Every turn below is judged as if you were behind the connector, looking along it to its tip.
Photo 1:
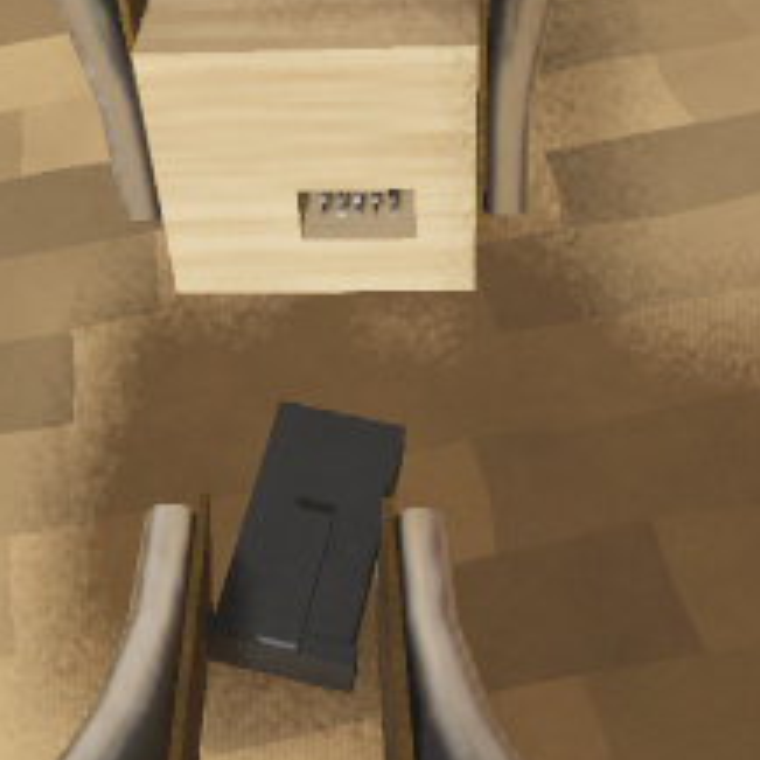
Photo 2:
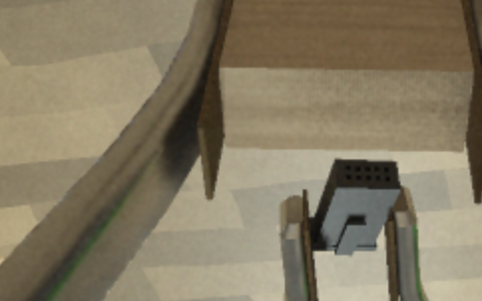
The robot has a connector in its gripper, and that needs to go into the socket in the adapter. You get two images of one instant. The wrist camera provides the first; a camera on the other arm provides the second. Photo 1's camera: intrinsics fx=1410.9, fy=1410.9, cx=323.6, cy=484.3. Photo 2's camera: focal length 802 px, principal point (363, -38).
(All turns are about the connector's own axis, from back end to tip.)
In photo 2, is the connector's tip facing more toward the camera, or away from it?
toward
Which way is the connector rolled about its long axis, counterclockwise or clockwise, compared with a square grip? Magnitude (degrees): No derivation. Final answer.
counterclockwise, 1.0°
